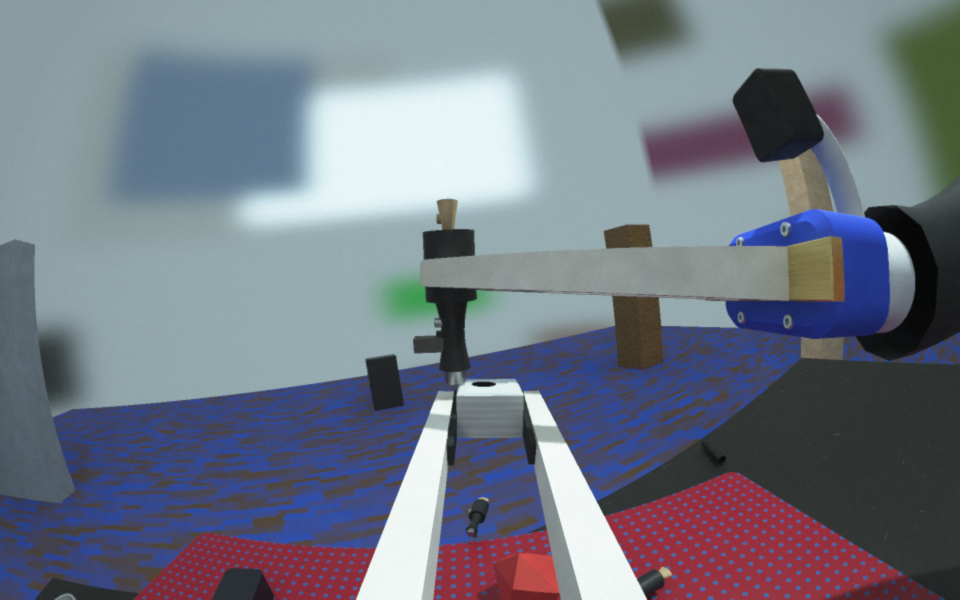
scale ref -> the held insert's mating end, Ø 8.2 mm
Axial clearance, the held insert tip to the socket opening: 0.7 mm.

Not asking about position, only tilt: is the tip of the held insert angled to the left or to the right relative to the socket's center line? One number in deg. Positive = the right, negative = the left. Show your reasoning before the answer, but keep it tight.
Tip at (455, 381)
50 mm back along its center line: (448, 245)
If it were straight, that would be at (455, 247)
The difference has a component of 5.8 px to the left
At about 2.76 px/mm, that's 5.8 / 2.76 = 2.1 mm
Its tail end leans asin(2.1 / 50) = 2° that way, so its tip points to the right
Final answer: 2

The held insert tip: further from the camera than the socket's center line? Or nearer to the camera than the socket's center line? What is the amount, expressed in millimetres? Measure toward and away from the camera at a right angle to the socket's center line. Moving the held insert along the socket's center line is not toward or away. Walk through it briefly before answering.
Tip at (455, 381), socket at (483, 384)
Gap along the axis ≈ 0.7 mm
Pushed straight in, it lands at (455, 383)
Its miss has a component of 1.1 px further from the camera
Scale that way ≈ 0.61 px/mm
Offset = 1.1 / 0.61 = 1.8 mm
Final answer: 1.8 mm further

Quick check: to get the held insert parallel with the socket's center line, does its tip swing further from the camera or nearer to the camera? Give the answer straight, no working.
nearer

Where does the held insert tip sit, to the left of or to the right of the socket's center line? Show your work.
Tip at (455, 381), socket at (483, 384)
Gap along the axis ≈ 0.7 mm
Pushed straight in, it lands at (455, 383)
Its miss has a component of 27.9 px to the left
Scale that way ≈ 2.69 px/mm
Offset = 27.9 / 2.69 = 10.4 mm
Final answer: left

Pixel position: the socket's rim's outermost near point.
(484, 387)

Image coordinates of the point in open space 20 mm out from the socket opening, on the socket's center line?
(483, 330)

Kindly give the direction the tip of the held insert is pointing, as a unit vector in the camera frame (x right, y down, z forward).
[0.04, 0.99, 0.13]

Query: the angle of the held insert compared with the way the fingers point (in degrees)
91

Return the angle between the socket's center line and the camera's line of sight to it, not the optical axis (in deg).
77

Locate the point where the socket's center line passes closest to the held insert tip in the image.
(483, 382)
